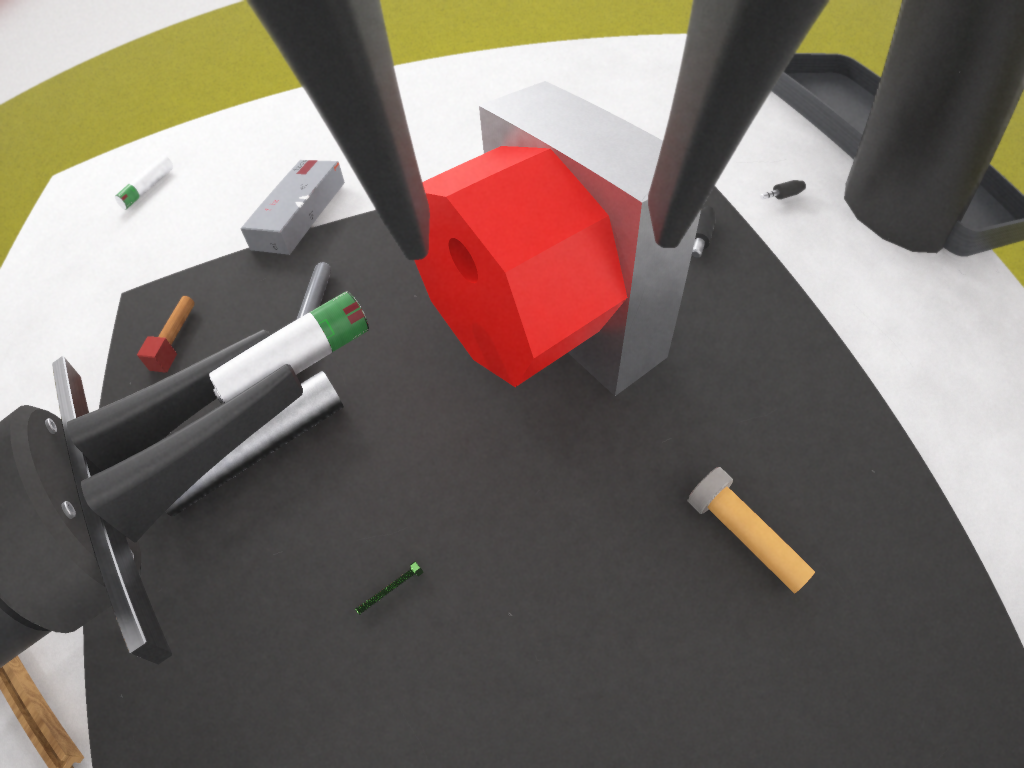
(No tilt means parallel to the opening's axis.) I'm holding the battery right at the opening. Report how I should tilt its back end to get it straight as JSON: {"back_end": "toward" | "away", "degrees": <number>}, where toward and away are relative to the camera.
{"back_end": "away", "degrees": 2}
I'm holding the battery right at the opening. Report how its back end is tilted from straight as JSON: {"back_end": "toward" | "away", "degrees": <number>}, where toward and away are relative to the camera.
{"back_end": "toward", "degrees": 2}
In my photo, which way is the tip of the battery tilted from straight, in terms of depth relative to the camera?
Away from the camera
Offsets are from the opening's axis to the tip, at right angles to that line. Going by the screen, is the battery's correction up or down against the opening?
The correction is down on the screen.
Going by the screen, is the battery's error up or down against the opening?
The error is up on the screen.
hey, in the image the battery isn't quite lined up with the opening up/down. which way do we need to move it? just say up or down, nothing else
down
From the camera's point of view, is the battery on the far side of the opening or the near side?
The far side
